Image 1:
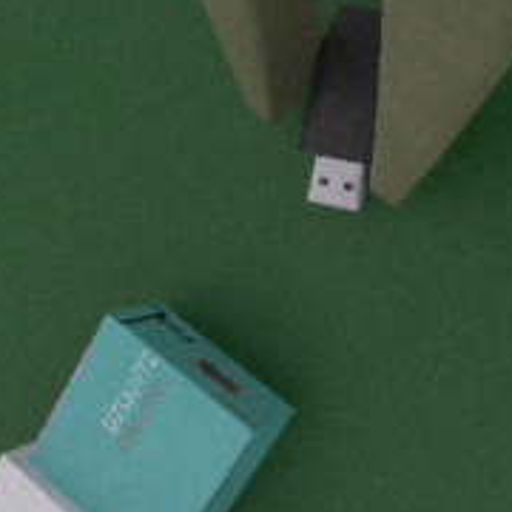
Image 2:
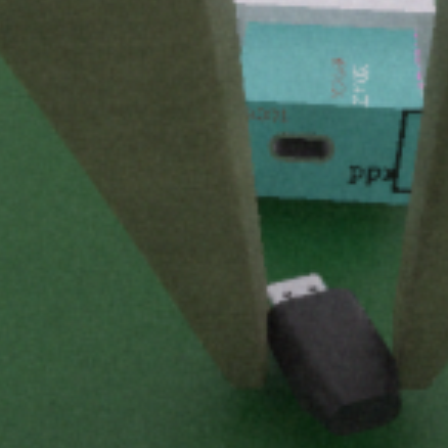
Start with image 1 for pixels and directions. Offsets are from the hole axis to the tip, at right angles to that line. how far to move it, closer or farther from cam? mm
closer, 4.5 mm

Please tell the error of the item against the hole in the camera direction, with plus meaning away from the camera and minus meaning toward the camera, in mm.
+4.5 mm

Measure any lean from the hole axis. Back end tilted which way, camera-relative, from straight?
Away from the camera.

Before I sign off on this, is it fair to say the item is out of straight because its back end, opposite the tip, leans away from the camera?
Yes

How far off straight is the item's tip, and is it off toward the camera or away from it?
8°, toward the camera

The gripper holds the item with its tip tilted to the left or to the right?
The tip is tilted to the right.

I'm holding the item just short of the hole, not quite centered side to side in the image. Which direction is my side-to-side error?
Rightward.
